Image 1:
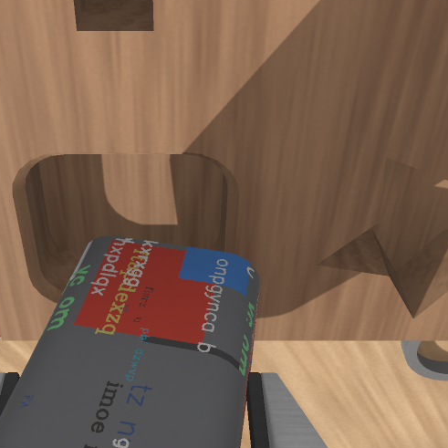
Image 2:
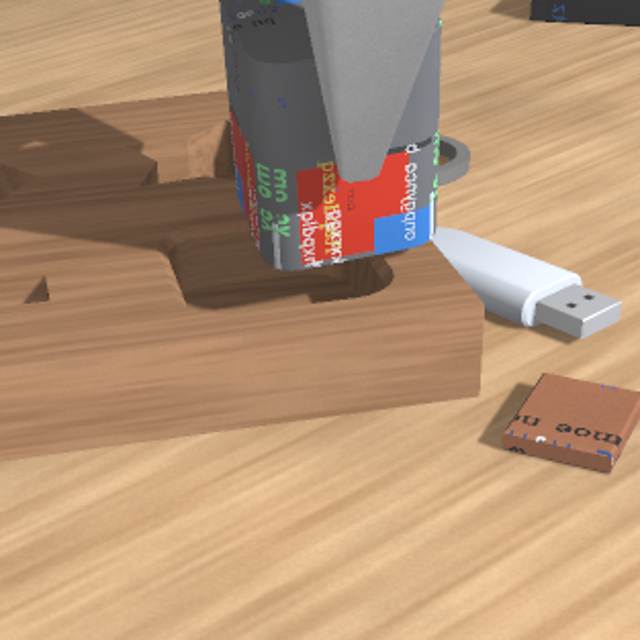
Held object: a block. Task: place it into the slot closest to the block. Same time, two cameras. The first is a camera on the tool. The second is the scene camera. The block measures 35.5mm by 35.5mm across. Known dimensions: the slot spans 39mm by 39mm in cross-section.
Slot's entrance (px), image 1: (128, 238)
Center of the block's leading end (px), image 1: (169, 309)
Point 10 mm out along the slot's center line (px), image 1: (125, 276)
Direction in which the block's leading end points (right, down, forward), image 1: [0.21, -0.50, 0.84]
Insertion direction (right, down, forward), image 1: [0.00, -0.58, 0.81]
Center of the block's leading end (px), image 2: (333, 209)
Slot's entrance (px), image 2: (271, 259)
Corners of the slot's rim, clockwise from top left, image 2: (161, 233), (340, 211), (394, 288), (192, 314)
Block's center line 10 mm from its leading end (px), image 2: (331, 168)
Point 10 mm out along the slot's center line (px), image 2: (270, 213)
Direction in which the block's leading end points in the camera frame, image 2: [0.13, 0.74, 0.66]
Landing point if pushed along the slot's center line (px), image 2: (333, 234)
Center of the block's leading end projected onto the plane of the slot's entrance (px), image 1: (170, 288)

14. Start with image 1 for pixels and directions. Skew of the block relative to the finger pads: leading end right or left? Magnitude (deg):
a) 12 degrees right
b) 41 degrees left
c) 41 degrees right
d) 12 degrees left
a

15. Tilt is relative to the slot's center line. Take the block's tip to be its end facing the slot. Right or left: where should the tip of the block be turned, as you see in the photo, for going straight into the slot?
left

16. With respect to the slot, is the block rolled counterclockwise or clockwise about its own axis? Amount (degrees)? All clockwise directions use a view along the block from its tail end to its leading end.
0 degrees

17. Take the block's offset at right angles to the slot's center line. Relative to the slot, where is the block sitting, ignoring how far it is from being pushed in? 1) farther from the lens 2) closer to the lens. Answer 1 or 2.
1

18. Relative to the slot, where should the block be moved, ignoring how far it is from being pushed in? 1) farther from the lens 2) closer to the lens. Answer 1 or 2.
2

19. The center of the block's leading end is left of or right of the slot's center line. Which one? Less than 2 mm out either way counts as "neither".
Right

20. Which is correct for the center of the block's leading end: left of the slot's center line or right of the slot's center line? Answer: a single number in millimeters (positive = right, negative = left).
9.1

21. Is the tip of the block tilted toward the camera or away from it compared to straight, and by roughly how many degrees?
Away from the camera, 4°

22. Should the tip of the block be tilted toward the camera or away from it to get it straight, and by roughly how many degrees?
Toward the camera, 4°

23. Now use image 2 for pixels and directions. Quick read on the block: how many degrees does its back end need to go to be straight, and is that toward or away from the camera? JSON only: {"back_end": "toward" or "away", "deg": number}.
{"back_end": "away", "deg": 13}

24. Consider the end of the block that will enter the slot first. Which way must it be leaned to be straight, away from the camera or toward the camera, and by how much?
Toward the camera, 13°

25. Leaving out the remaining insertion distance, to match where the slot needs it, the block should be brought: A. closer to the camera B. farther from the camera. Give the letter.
A

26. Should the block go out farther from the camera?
No
